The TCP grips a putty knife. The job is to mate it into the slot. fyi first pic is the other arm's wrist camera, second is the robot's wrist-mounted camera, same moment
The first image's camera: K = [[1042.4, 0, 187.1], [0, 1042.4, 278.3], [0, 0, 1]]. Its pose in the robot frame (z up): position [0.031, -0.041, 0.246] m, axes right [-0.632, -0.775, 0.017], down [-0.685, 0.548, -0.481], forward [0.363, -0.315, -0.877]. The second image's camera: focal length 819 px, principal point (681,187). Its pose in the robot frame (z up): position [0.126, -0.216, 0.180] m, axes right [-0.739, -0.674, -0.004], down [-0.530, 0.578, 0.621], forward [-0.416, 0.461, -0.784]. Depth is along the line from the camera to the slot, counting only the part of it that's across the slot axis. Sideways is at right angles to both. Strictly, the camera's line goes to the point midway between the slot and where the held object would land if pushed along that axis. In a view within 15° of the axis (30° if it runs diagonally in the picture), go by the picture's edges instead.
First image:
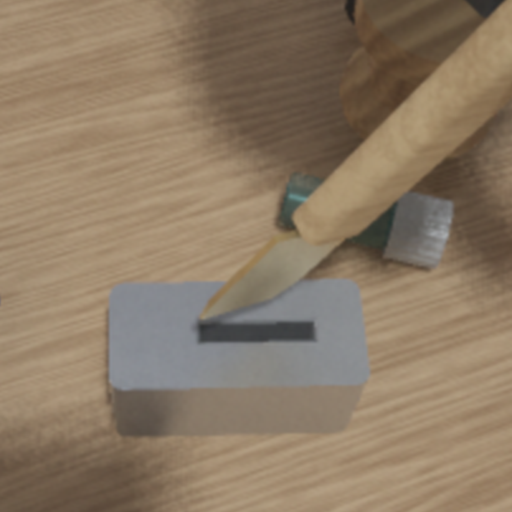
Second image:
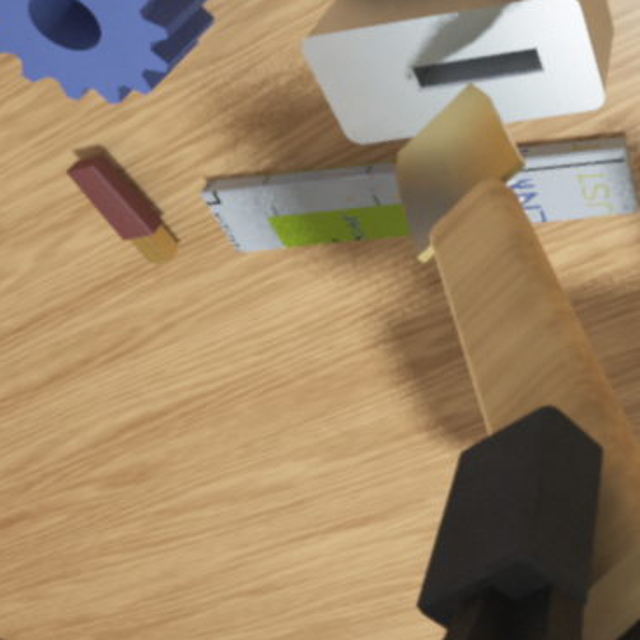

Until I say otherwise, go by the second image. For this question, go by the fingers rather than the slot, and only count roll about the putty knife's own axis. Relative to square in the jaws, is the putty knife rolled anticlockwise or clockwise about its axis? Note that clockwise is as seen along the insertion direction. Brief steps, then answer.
Across its tip, its midline runs from (399,153) to (471,83)
Square in the fingers, that would run from (397,151) to (473,86)
So it's rolled about 4° anticlockwise
=> anticlockwise
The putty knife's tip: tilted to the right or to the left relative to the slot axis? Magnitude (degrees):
left, 19°
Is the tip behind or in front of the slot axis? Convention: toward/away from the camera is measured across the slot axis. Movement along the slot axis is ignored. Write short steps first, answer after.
The second image: tip at (435,118), slot at (476,69)
The first image: tip at (236,307), slot at (257,331)
Let g be the gap along the axis, d the offset away from the second image's camera, and s the offset to the right in the second image
s ≈ -3.7 mm
In the second image it looks 11.9 mm out along the axis: 0.55 g + 0.84 d + 0.02 s = 11.9
In the first image it looks 4.3 mm out along the axis: 0.44 g - 0.81 d - 0.39 s = 4.3
Solving: g = 14.8 mm, d = 4.5 mm
=> behind
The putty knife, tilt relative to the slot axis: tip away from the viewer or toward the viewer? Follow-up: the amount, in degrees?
away, 16°
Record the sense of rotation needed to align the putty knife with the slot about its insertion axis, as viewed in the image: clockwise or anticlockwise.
clockwise
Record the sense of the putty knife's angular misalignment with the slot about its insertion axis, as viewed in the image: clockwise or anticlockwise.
anticlockwise
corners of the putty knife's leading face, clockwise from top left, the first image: (199,316), (269,295), (271,298), (200,320)
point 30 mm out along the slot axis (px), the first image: (268,267)
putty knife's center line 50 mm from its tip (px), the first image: (366,185)
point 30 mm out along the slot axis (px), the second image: (443,154)
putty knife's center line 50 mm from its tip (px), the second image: (492,263)
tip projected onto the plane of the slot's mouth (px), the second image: (452,79)
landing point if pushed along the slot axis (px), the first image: (232,337)
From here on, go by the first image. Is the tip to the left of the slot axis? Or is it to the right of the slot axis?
left
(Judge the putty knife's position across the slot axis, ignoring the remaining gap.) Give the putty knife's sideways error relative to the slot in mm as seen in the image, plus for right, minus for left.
-5.4 mm
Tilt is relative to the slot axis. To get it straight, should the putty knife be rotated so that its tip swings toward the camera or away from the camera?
Away from the camera
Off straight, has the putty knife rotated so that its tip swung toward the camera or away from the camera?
Toward the camera
